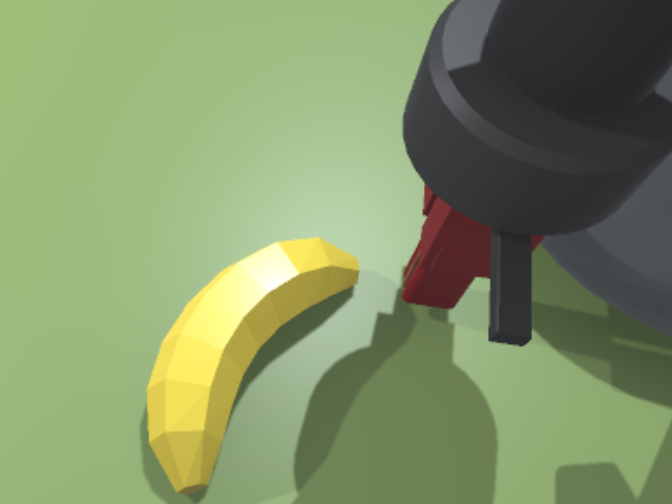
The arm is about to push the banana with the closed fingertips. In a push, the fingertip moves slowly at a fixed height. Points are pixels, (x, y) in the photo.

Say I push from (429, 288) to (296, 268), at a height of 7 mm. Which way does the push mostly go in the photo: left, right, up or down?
left

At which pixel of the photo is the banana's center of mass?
(236, 334)

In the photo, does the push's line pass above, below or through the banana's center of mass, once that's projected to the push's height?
Above it

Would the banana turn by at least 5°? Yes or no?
Yes
